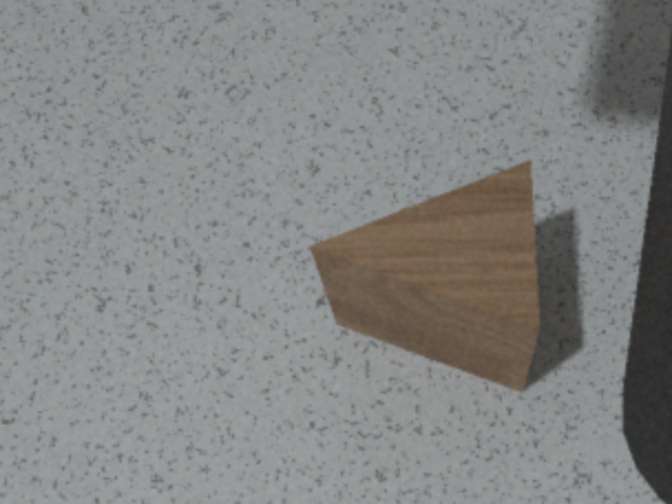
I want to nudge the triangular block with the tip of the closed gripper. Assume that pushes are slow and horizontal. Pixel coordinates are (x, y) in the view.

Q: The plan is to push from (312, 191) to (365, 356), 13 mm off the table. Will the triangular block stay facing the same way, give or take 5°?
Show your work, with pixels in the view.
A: In the view, it goes mostly down.
The center of mass is at (459, 287). Projected to the push's height, it's at (458, 299).
The push's line passes left of the center of mass.
Pushing down, left of the center of mass, turns it counterclockwise.
Answer: No
